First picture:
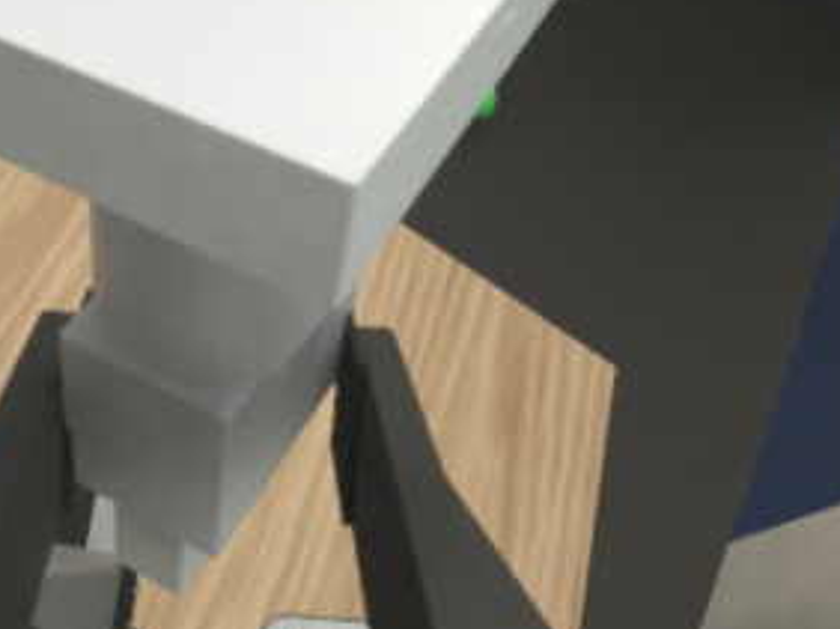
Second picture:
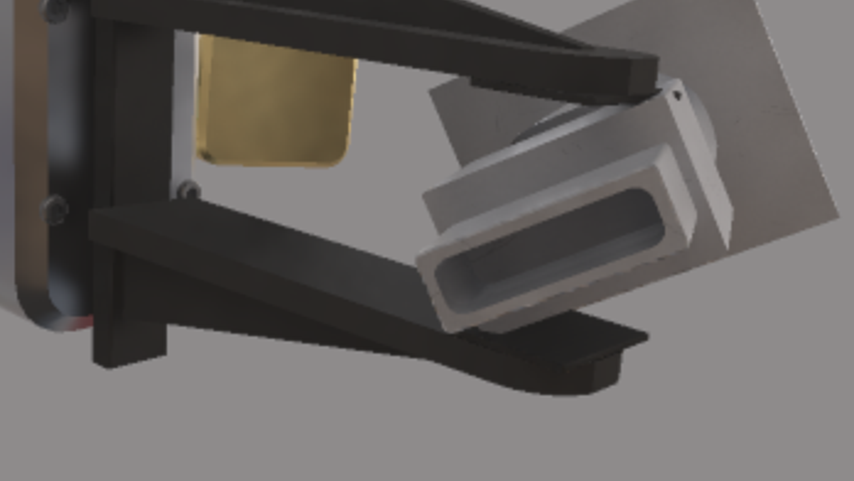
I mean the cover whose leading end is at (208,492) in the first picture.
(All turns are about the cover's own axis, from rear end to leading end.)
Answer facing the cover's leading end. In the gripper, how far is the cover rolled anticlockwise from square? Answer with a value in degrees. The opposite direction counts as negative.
+29
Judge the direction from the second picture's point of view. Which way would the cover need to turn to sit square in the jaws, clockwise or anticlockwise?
Clockwise
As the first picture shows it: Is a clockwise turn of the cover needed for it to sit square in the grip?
No
